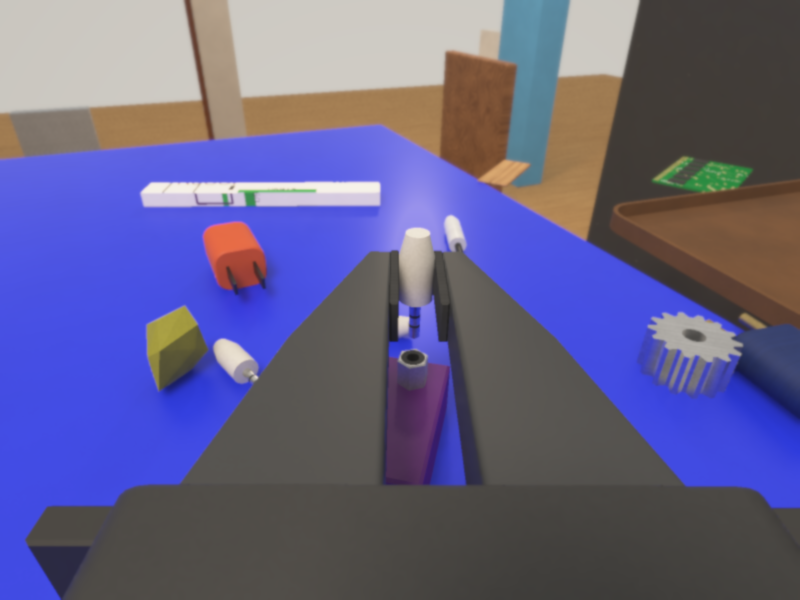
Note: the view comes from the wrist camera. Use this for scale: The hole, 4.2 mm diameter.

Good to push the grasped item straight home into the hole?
Yes. It's lined up and straight, so push it straight in.
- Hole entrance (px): (412, 357)
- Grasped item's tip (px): (413, 336)
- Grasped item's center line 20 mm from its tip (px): (416, 280)
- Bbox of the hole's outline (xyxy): [406, 353, 419, 361]
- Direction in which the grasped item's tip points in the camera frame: [-0.02, 0.85, 0.52]
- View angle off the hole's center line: 52 deg
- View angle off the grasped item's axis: 55 deg
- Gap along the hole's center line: 8 mm
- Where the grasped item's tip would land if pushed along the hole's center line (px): (413, 357)
